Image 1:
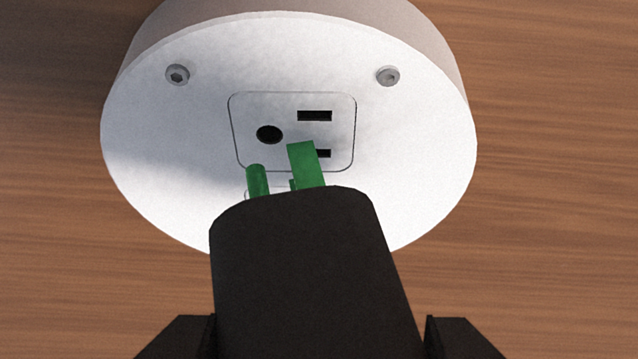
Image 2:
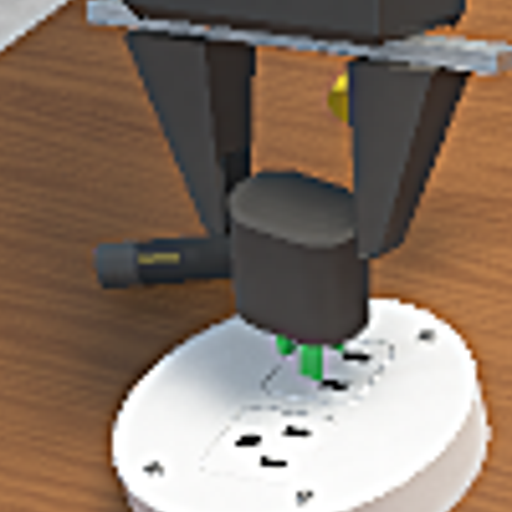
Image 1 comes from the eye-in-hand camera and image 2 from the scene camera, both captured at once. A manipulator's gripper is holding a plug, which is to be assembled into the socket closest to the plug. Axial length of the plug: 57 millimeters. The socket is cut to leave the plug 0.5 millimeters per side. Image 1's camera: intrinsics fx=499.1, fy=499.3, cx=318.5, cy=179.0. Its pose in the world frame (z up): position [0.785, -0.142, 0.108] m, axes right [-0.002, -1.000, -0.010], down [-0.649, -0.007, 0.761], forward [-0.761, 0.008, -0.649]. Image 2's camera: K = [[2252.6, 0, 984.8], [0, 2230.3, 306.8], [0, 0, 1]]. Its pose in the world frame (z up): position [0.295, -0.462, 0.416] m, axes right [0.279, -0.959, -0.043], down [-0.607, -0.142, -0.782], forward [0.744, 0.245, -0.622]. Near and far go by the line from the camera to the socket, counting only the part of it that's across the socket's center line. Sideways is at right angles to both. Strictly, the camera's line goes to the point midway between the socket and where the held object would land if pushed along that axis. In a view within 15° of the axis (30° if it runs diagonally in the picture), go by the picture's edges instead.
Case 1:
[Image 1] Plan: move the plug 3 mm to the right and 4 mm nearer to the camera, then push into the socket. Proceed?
No. Swing the plug's rear end 13° to the left, pivoting on its tip. Then make that move, and push it straight in.
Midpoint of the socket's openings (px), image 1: (293, 135)
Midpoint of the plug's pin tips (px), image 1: (279, 164)
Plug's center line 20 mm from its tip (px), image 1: (294, 232)
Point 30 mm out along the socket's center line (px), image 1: (287, 238)
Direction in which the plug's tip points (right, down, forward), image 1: [-0.21, -0.75, 0.63]
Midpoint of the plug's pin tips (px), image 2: (306, 357)
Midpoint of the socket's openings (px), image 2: (329, 368)
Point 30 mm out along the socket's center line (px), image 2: (304, 284)
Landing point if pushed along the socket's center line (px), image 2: (311, 374)
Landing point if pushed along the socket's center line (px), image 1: (280, 146)
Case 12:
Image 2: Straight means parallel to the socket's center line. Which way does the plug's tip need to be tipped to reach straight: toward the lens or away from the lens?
Toward the lens, by 9°.
